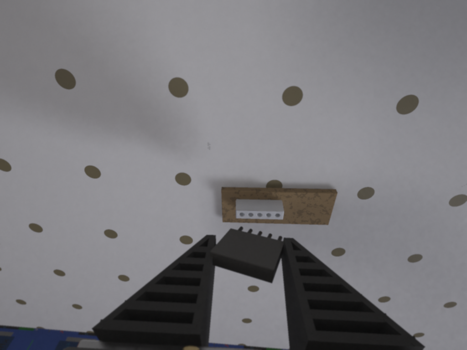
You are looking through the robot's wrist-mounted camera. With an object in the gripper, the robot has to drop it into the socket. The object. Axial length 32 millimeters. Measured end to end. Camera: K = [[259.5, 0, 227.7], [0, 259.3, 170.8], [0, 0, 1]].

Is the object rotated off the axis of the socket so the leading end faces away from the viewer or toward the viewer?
Away
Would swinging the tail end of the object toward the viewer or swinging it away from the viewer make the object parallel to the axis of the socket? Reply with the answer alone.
Away
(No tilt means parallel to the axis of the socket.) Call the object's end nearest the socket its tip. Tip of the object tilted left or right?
Right
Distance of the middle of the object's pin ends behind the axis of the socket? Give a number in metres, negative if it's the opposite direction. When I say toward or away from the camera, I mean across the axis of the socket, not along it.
-0.0041
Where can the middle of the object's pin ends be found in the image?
x=260, y=232
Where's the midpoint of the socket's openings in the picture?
x=259, y=215
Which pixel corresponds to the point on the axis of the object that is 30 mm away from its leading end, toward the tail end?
x=241, y=264
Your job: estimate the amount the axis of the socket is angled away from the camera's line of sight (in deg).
44°
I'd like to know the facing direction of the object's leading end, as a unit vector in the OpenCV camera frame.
[0.36, -0.20, 0.91]
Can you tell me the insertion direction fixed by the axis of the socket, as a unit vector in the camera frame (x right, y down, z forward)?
[0.05, -0.57, 0.82]
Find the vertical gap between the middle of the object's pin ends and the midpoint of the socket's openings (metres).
0.0169 m
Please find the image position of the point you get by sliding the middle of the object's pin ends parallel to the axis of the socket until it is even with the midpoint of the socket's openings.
x=258, y=209
